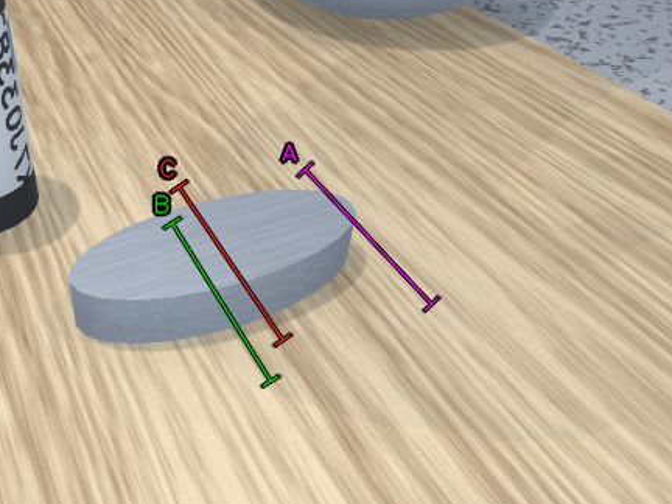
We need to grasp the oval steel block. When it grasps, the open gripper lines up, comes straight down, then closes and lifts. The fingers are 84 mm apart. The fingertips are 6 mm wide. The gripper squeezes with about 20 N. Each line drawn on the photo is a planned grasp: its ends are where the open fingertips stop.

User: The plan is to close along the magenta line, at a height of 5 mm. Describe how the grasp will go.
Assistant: The fingers miss it, and close on air.
